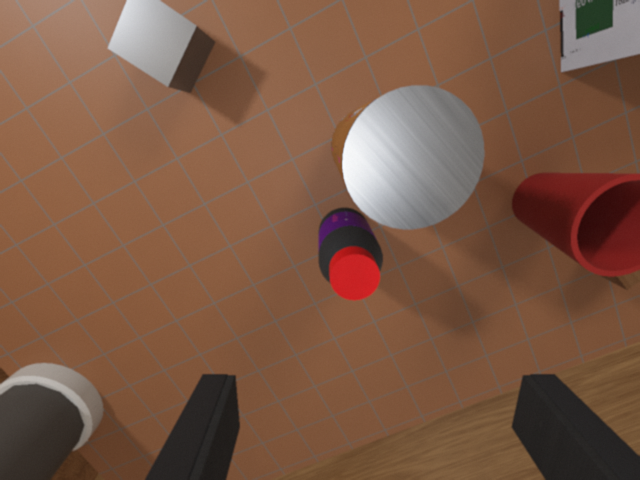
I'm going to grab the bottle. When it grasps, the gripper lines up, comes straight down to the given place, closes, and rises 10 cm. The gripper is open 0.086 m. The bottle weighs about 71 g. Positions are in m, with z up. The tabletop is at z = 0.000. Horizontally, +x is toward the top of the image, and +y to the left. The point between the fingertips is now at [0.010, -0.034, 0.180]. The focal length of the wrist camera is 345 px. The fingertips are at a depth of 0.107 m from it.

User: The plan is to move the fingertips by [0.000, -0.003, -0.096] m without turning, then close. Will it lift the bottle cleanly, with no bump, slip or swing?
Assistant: Yes.

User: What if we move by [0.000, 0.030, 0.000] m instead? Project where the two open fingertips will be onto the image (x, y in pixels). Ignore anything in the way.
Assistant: [141, 401] and [419, 401]

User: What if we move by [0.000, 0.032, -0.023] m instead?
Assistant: [166, 355] and [397, 355]
